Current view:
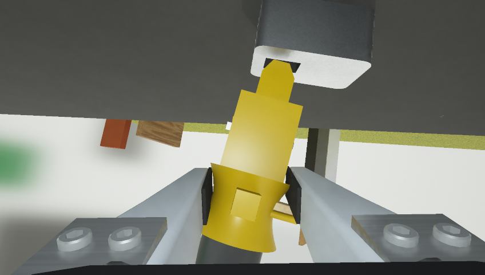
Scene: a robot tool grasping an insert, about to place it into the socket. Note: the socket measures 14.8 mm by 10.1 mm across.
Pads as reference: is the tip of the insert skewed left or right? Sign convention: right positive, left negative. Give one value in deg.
16
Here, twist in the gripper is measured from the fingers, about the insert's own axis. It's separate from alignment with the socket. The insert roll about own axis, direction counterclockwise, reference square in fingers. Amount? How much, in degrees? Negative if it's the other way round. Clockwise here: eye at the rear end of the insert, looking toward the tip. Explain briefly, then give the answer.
Across its tip, its midline runs from (273, 61) to (288, 65)
Square in the fingers, that would run from (273, 61) to (288, 65)
So it's rolled about 0°
Answer: 0
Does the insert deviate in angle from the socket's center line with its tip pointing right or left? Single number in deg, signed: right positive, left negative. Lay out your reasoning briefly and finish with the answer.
Tip at (280, 63)
50 mm back along its center line: (248, 183)
If it were straight, that would be at (264, 186)
The difference has a component of 16.5 px left
At about 2.63 px/mm, that's 16.5 / 2.63 = 6.3 mm
Its rear end leans asin(6.3 / 50) = 7° that way, so its tip points right
Answer: 7
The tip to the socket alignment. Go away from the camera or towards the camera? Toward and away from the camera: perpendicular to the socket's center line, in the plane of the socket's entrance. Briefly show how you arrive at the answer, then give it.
Tip at (280, 63), socket at (281, 65)
Gap along the axis ≈ 2.4 mm
Pushed straight in, it lands at (281, 57)
Its miss has a component of 7.8 px towards the camera
Scale that way ≈ 1.09 px/mm
Offset = 7.8 / 1.09 = 7.2 mm
Answer: Away
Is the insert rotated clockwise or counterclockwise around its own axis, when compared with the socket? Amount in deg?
1° counterclockwise
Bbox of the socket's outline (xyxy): [263, 57, 301, 73]
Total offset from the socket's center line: 7.2 mm
